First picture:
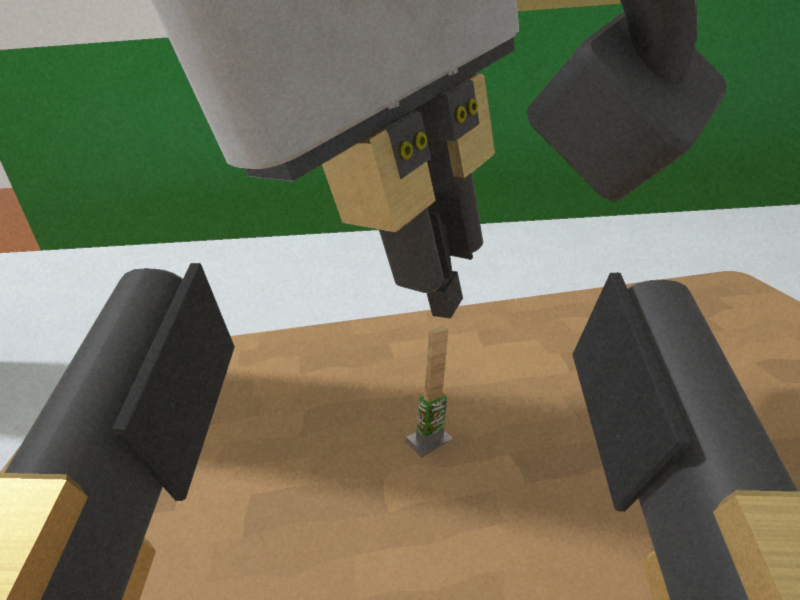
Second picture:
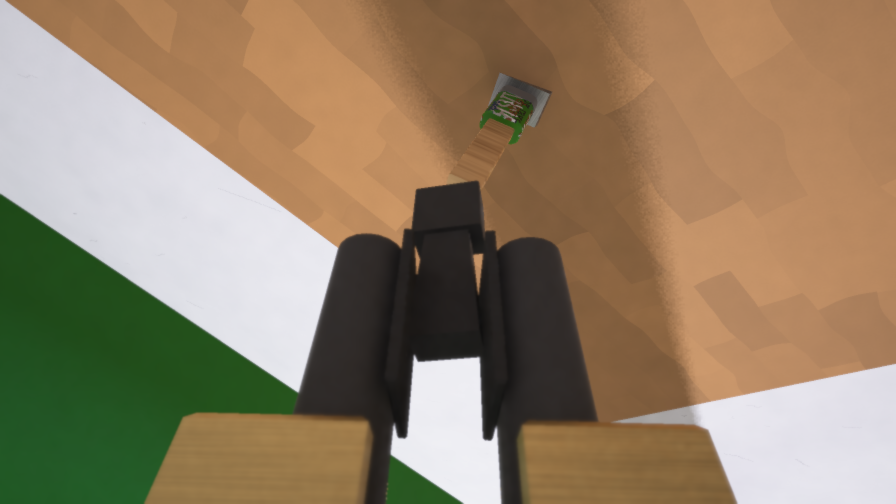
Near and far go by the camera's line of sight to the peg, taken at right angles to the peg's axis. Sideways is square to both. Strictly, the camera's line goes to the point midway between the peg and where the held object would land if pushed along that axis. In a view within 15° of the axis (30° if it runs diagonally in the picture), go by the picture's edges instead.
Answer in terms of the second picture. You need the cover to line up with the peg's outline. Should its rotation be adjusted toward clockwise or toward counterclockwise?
It should be adjusted toward clockwise.
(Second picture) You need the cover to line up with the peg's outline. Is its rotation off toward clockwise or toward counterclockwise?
It's off toward counterclockwise.
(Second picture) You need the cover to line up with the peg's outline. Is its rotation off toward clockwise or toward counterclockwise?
It's off toward counterclockwise.
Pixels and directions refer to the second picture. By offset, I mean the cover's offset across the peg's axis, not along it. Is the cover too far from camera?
No
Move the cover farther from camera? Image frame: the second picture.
Yes
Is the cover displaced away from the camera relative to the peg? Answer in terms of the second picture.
No
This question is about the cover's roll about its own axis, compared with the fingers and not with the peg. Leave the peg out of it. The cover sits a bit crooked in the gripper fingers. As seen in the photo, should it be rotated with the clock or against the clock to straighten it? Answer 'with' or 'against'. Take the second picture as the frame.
with
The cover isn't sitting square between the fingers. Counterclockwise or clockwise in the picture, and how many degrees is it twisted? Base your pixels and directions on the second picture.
Counterclockwise, 11°
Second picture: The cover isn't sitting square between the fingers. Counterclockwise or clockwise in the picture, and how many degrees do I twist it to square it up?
Clockwise, 11°
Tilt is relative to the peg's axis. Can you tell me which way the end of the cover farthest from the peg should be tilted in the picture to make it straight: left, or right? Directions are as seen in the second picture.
Left
